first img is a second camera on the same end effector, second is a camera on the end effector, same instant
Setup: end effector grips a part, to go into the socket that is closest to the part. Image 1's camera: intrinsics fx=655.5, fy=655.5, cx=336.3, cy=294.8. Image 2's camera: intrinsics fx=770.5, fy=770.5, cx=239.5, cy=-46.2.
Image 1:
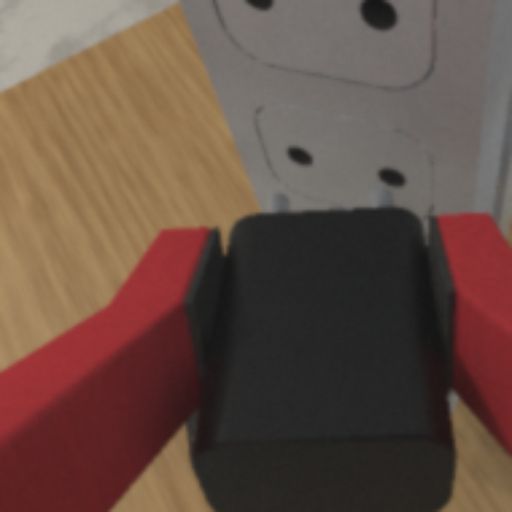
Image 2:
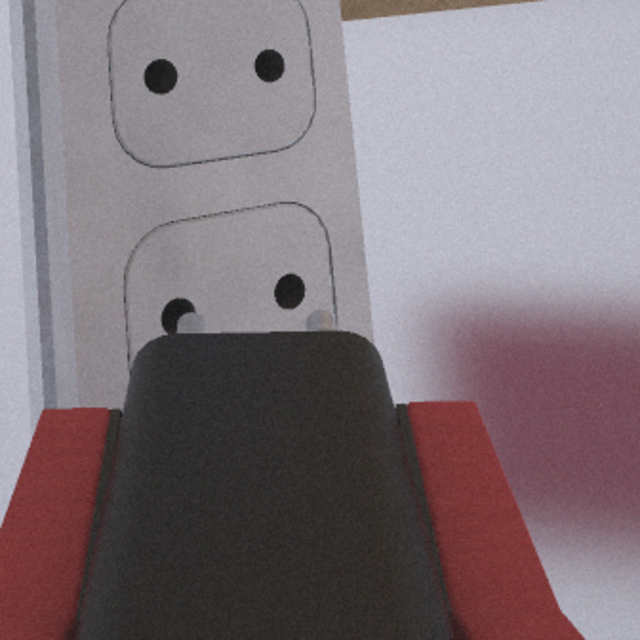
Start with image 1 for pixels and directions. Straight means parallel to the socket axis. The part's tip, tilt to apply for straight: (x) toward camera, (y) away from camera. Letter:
x
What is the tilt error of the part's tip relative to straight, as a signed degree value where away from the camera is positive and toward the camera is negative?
+24.5°
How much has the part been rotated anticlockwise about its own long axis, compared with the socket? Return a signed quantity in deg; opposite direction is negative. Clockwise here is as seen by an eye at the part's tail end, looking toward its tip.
-0.3
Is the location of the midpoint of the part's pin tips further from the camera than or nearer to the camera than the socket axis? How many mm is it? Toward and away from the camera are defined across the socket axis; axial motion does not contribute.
nearer, 0.5 mm
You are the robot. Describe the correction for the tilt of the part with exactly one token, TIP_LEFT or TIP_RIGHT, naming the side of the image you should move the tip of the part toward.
TIP_RIGHT
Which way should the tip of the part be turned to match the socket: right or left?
Right
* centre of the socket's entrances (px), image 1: (344, 166)
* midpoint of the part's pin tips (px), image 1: (329, 197)
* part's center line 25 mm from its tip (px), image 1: (328, 294)
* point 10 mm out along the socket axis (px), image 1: (325, 208)
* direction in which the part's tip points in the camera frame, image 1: [0.00, -0.72, 0.70]
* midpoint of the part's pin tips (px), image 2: (256, 322)
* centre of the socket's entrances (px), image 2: (235, 303)
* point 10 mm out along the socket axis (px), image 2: (261, 322)
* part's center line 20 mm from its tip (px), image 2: (258, 426)
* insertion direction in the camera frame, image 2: [-0.37, 0.14, 0.92]
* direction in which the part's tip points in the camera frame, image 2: [0.01, -0.17, 0.99]
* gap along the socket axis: 7.9 mm
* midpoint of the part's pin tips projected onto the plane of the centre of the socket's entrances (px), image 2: (236, 307)
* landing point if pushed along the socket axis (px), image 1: (344, 165)
